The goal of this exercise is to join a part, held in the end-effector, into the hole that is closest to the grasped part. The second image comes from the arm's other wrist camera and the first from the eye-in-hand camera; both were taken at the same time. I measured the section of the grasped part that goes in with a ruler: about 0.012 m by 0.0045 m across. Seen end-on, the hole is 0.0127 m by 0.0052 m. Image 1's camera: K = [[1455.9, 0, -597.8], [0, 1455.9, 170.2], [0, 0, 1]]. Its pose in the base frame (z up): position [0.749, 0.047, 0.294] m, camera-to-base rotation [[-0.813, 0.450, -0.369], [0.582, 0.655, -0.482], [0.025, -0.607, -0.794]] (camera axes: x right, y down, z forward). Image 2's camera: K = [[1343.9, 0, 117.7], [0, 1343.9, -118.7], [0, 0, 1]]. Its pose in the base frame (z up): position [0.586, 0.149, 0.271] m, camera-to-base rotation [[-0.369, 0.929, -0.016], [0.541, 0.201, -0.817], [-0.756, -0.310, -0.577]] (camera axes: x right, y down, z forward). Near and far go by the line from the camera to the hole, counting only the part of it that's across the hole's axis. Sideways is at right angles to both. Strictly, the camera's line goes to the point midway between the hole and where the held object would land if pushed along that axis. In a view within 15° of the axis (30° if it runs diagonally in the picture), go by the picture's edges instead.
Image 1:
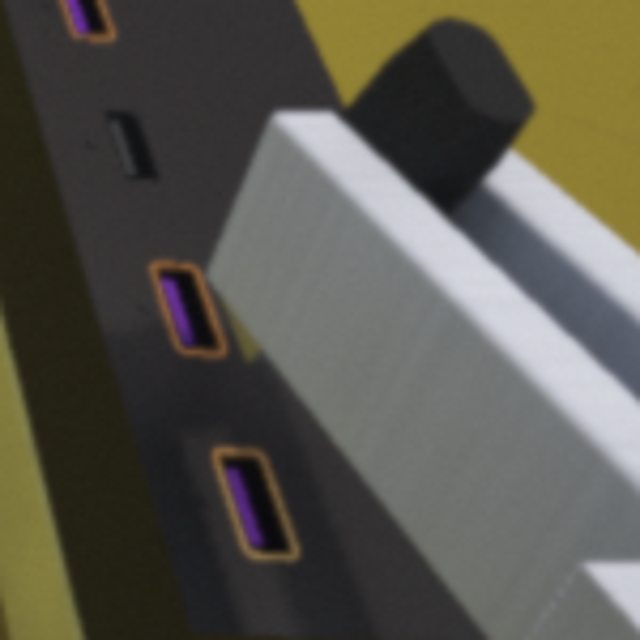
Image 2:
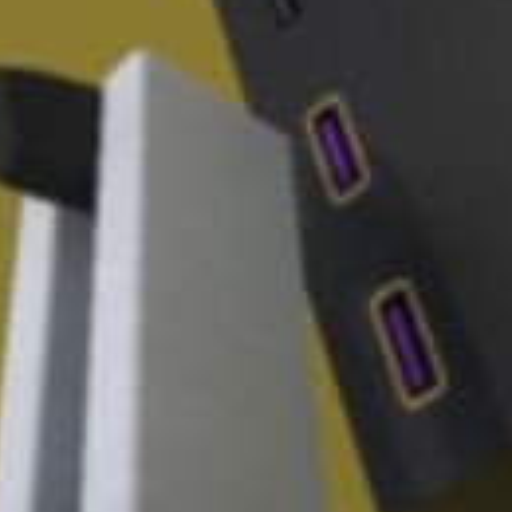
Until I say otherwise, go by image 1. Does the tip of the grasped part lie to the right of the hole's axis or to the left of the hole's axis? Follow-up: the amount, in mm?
5.9 mm right

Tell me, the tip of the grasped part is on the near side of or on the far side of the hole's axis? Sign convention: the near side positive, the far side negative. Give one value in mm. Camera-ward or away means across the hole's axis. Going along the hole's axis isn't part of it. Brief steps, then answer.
Image 1: tip at (247, 320), hole at (187, 308)
Image 2: tip at (289, 197), hole at (336, 148)
Let g be the gap along the axis, d the offset away from image 1's camera, and s the offset to the right in image 1
s ≈ 5.9 mm
In image 1 it looks 2.7 mm out along the axis: 0.68 g + 0.74 d - 0.01 s = 2.7
In image 2 it looks 7.4 mm across the axis (down is positive): -1.0 d + 0.04 s = 7.4
Solving: g = 11.9 mm, d = -7.2 mm
=> 7.2

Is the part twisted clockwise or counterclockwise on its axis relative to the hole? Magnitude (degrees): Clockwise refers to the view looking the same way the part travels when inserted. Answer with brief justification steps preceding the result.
Across its tip, its midline runs from (229, 278) to (266, 364)
Matched to the hole, that would run from (231, 278) to (263, 364)
So it's rolled about 3° counterclockwise
=> 3 degrees counterclockwise

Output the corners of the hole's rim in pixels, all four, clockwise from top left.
(153, 266), (193, 268), (222, 351), (181, 350)

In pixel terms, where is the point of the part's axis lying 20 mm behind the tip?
(337, 223)

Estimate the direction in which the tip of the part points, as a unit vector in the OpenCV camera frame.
[-0.02, 0.61, 0.79]

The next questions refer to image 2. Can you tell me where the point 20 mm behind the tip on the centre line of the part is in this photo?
(170, 167)

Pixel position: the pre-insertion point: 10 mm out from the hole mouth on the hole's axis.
(284, 132)

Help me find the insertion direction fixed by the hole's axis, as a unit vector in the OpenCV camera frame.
[0.76, 0.31, 0.58]

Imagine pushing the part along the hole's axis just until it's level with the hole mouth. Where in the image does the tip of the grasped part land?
(353, 214)

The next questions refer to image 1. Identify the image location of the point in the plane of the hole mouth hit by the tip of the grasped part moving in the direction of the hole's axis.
(201, 370)
